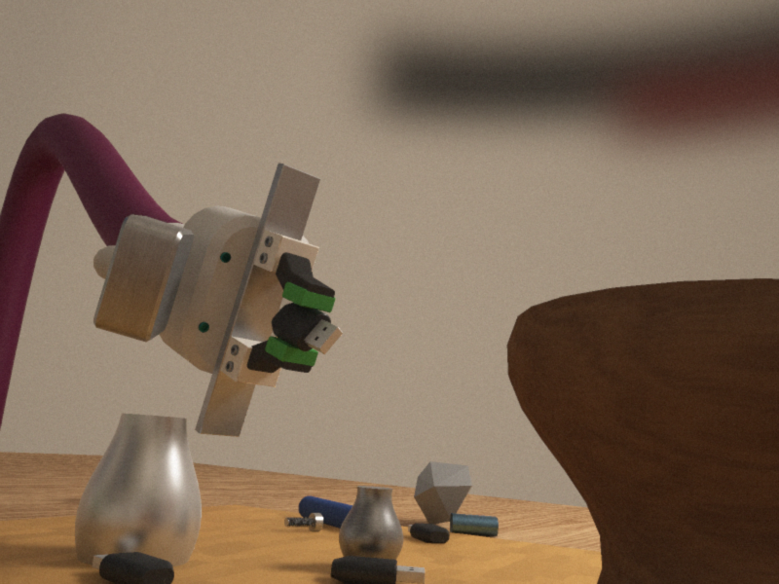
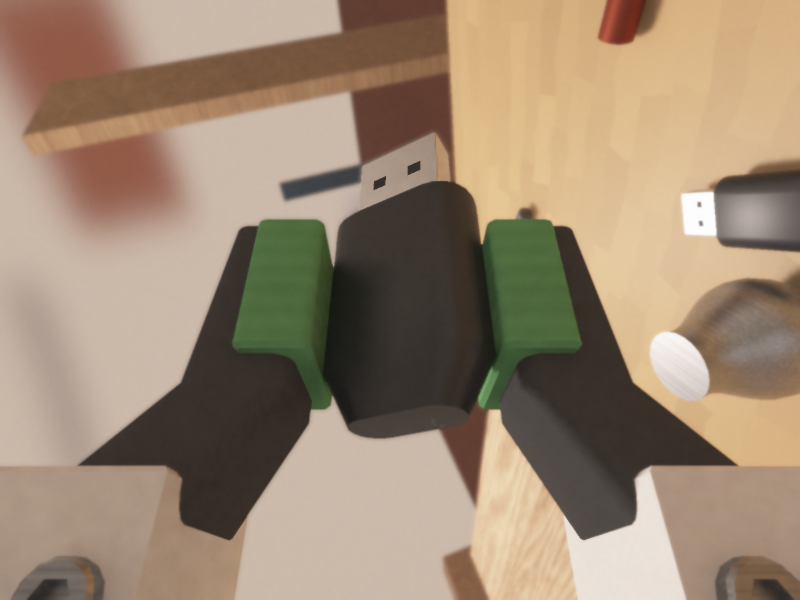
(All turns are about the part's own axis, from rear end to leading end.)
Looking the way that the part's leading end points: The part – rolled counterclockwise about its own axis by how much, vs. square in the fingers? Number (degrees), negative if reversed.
29

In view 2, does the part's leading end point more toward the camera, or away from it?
away
